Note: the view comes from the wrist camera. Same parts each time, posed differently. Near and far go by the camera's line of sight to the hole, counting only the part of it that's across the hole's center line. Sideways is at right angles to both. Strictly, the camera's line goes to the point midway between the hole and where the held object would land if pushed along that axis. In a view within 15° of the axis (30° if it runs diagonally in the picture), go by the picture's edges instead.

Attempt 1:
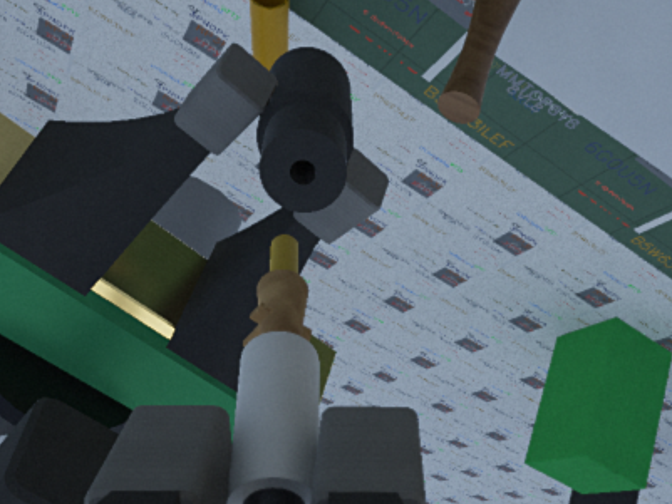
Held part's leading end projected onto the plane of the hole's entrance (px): (289, 192)

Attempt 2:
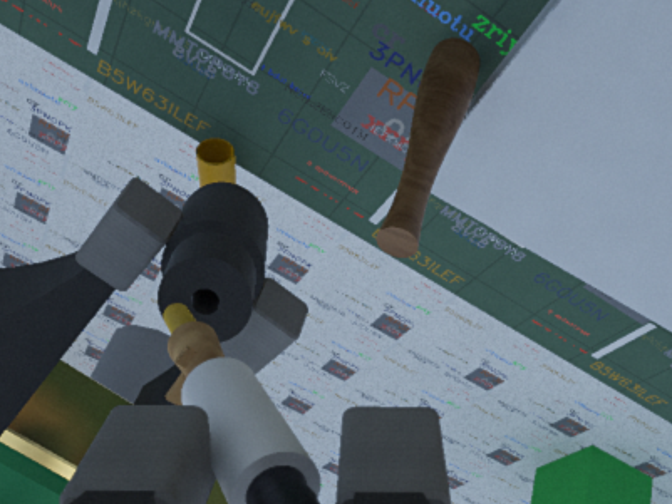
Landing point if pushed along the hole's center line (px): (178, 310)

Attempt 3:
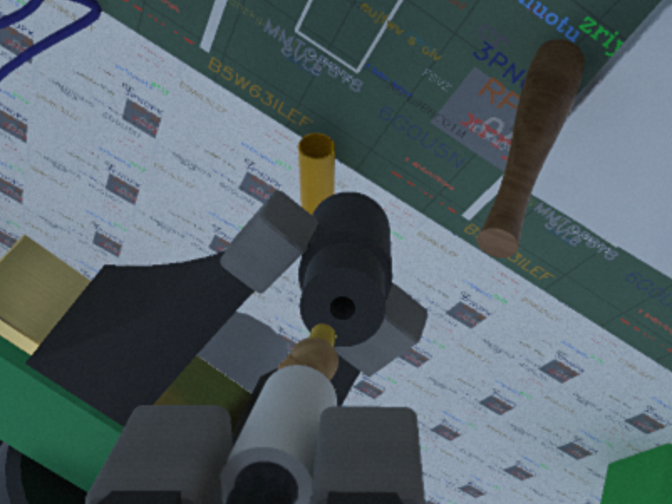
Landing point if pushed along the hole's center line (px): (326, 314)

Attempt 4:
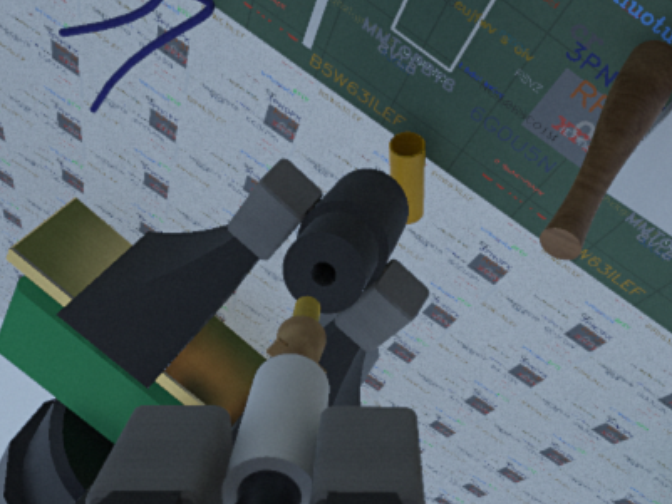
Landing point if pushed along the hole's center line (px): (324, 282)

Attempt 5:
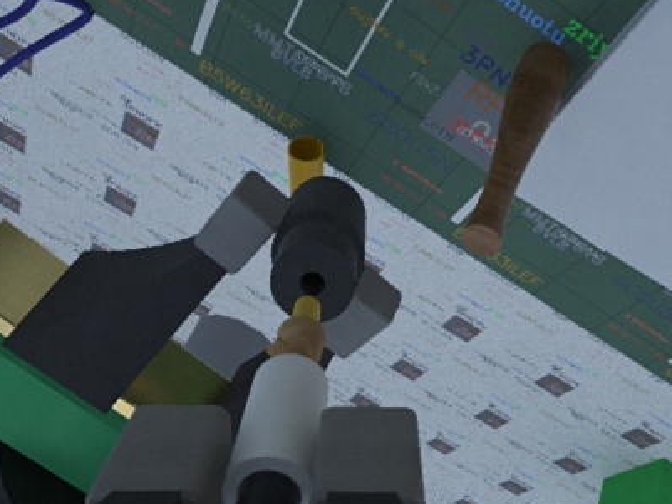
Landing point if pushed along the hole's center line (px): (312, 284)

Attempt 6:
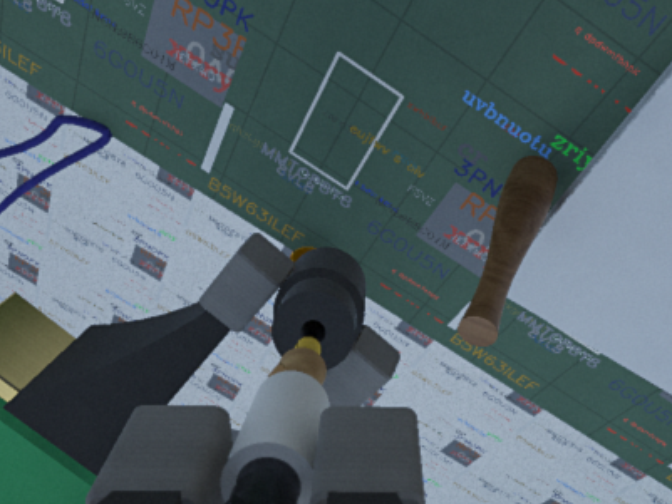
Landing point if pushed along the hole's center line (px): (313, 332)

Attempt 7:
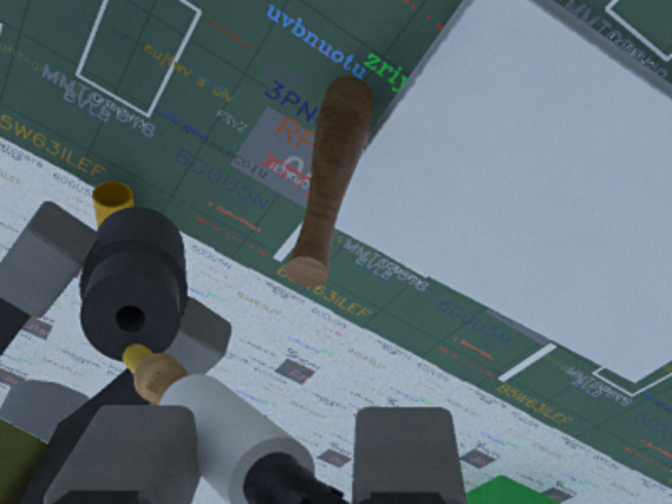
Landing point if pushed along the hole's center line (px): (136, 351)

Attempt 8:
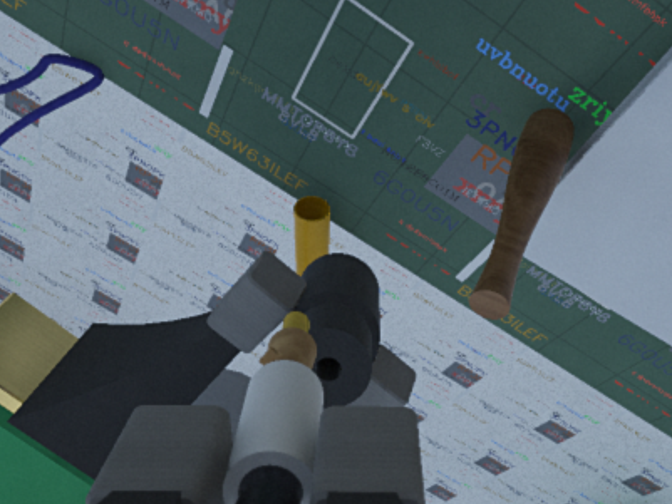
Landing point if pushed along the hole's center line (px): (297, 318)
